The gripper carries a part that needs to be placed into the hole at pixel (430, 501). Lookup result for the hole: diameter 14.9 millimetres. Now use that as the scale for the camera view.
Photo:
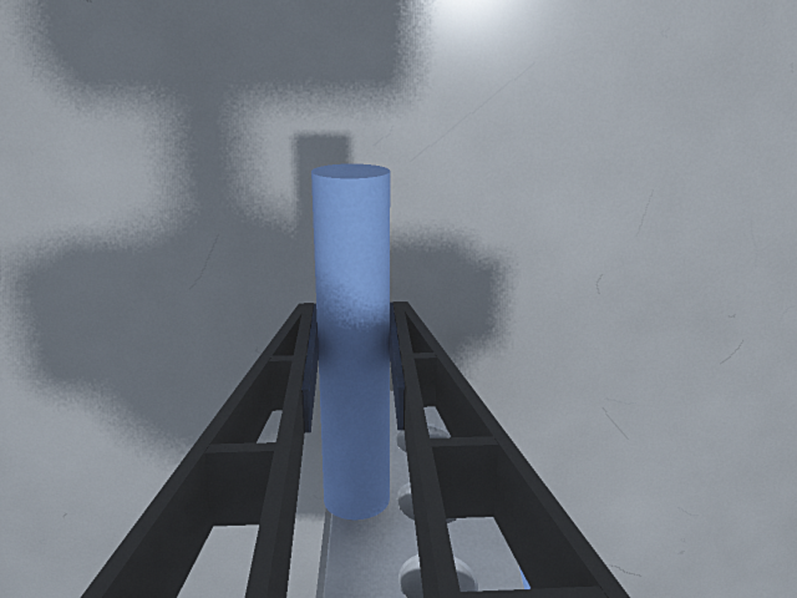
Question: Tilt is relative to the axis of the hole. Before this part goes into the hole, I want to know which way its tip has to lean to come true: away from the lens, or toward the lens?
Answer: Away from the lens
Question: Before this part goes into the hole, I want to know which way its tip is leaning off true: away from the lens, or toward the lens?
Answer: Toward the lens
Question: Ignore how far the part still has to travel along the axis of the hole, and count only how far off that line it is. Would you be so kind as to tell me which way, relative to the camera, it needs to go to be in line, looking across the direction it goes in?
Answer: Away from the camera
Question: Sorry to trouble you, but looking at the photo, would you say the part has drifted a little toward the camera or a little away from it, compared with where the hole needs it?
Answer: toward
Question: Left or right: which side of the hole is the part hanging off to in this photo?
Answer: left
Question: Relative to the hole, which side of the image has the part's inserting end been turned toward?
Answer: Right
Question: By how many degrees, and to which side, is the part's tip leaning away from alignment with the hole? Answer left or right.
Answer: 5 degrees, right
